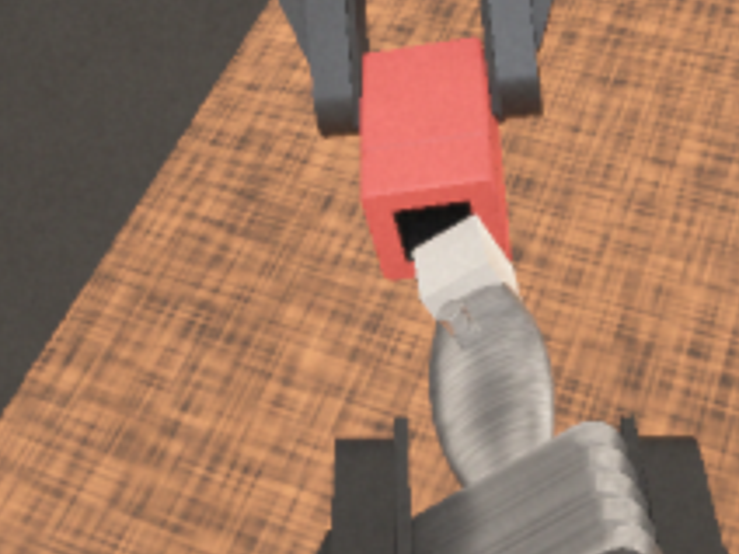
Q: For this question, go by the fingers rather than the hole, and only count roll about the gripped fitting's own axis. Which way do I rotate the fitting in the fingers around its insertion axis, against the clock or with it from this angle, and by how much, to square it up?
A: With the clock, 31.9°
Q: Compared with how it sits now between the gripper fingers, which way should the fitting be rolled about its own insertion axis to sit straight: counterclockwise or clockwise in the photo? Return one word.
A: clockwise
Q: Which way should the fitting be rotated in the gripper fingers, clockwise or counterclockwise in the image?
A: Clockwise
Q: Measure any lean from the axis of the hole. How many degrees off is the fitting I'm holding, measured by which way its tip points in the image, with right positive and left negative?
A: -5.1°
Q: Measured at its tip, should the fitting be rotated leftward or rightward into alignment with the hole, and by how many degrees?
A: Rightward, 5.1°
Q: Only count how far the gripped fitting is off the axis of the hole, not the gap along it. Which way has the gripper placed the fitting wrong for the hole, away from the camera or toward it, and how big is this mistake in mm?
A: Toward the camera, 11.2 mm.
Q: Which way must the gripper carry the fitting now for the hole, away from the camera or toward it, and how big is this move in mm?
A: Away from the camera, 11.2 mm.
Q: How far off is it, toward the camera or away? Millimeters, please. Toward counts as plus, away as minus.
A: +11.2 mm
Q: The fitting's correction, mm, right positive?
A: -2.6 mm
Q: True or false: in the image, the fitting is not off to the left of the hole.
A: True
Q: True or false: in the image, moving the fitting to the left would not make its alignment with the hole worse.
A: True
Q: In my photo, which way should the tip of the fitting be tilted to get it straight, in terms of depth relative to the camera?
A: Toward the camera
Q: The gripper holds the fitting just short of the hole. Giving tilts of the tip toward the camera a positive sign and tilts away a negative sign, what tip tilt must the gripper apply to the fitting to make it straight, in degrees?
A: +15.4°
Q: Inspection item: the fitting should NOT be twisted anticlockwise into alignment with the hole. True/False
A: True
